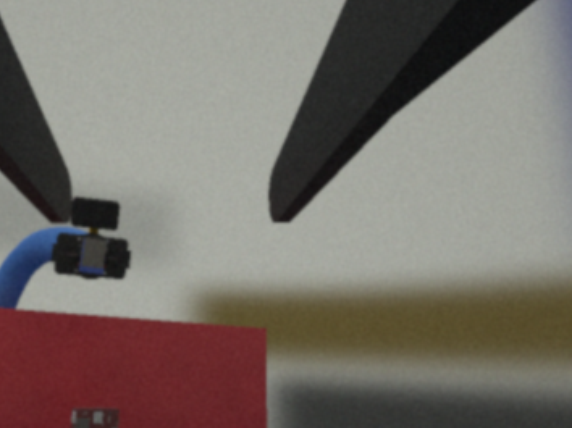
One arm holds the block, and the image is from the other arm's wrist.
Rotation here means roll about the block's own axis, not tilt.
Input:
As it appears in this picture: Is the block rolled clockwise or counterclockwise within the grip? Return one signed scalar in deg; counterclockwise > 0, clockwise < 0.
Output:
-2
